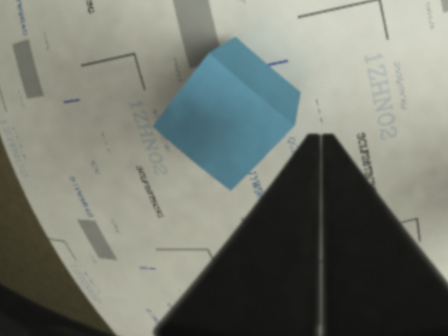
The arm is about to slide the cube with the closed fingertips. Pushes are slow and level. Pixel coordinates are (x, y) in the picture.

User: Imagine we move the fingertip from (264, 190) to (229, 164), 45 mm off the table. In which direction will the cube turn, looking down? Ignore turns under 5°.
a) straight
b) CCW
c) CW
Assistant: c
